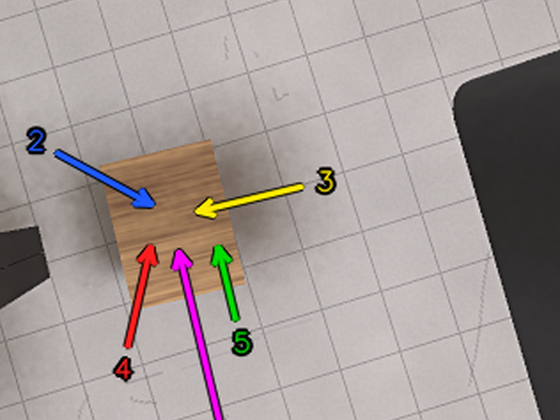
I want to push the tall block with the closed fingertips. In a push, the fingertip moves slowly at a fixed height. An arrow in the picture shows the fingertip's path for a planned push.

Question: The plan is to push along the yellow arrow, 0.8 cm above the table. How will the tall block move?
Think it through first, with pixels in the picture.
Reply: The push goes from (301, 186) to (198, 211).
In the picture, it goes mostly left.
The center of mass is at (171, 219).
The push's line passes through the center of mass.
Pushing left, through the center of mass, slides it with almost no turn.
Answer: It slides along with almost no turn.
